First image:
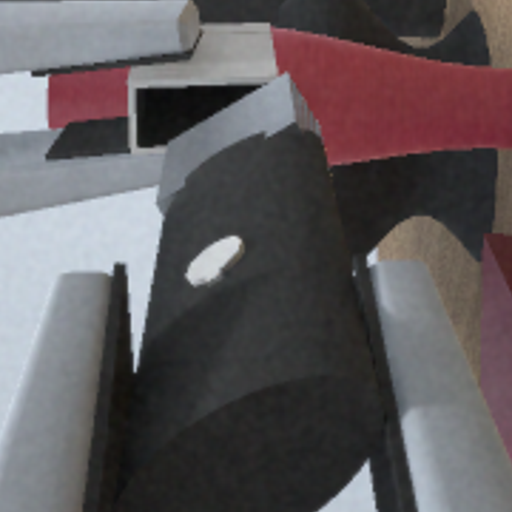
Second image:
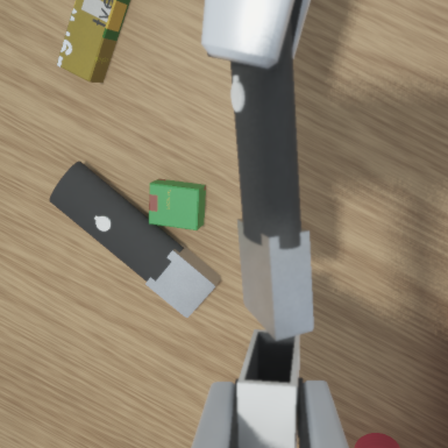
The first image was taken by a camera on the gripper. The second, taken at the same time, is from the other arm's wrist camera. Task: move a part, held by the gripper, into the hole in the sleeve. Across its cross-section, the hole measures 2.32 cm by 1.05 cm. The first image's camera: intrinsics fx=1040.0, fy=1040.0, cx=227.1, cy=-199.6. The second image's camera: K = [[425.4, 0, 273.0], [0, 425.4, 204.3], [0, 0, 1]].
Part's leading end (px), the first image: (243,131)
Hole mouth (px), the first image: (203,115)
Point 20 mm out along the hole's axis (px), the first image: (201,167)
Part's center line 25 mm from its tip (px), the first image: (243,192)
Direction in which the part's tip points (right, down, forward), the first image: [0.01, -0.02, 1.00]
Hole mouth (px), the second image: (272,354)
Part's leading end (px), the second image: (276,318)
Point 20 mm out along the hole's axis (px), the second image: (273,278)
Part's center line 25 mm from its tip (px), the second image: (270,226)
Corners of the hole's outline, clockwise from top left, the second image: (257,331), (295,333), (290,383), (243,380)
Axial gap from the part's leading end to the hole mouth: 6.7 mm
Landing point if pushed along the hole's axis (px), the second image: (276,341)
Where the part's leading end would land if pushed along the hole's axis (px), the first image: (242,115)
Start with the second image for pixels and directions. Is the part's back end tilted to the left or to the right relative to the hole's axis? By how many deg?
4° left
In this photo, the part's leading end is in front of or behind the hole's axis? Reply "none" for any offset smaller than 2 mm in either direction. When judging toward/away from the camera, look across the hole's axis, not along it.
Behind
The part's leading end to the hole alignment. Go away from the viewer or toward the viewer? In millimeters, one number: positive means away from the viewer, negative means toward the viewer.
-6.5
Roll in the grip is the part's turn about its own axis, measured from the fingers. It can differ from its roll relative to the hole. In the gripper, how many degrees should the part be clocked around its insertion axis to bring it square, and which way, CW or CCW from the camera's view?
29° CW
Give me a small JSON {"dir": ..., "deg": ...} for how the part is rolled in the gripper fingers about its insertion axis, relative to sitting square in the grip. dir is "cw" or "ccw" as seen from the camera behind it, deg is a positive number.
{"dir": "ccw", "deg": 29}
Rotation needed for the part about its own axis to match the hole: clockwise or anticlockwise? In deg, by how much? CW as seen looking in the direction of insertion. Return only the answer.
29° clockwise
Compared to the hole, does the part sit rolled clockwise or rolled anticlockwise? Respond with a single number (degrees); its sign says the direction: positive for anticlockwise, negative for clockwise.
29
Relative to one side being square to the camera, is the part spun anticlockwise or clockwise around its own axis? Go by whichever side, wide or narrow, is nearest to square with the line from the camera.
Anticlockwise
